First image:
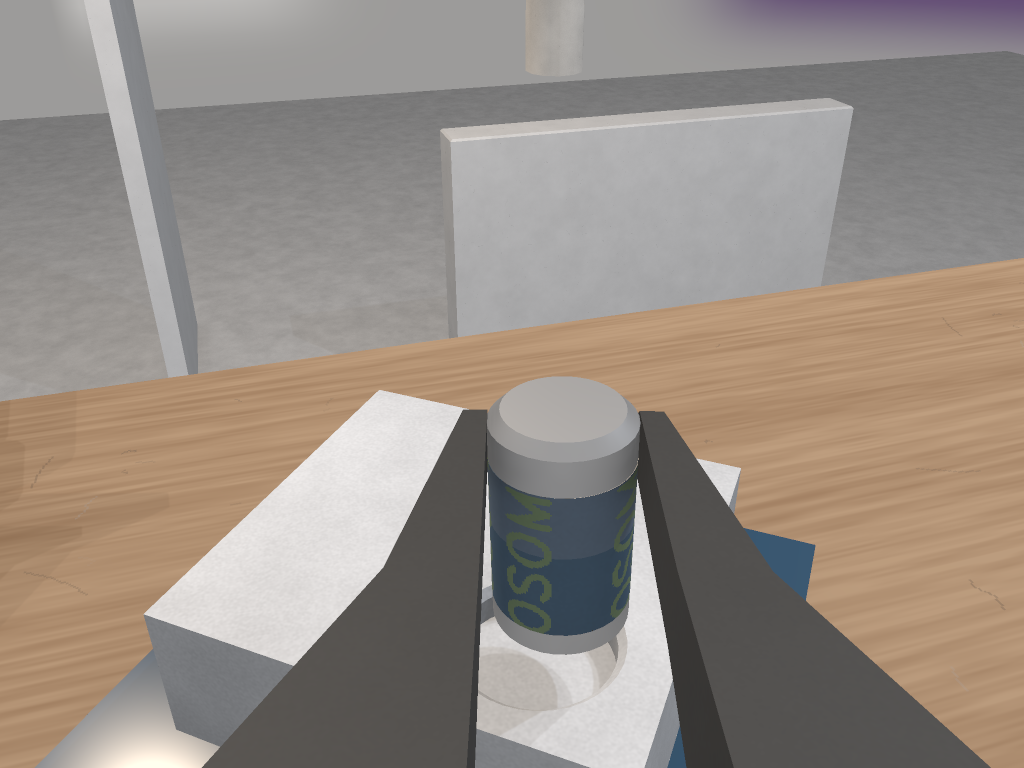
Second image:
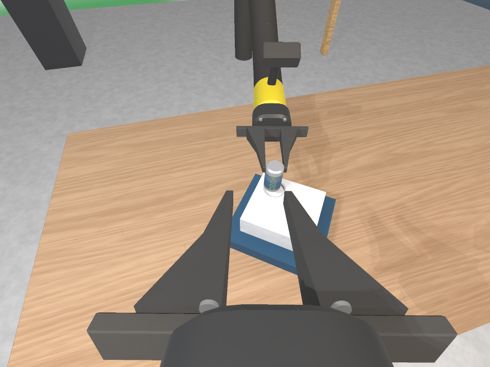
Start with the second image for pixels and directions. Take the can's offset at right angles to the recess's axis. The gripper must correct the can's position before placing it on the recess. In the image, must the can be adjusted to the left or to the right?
To the right
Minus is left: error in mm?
-3.8 mm
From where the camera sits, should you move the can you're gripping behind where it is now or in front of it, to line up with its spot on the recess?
Behind
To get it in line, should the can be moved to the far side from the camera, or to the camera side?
To the far side from the camera, 1.4 mm.
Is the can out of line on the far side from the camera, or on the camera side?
On the camera side, 1.4 mm.
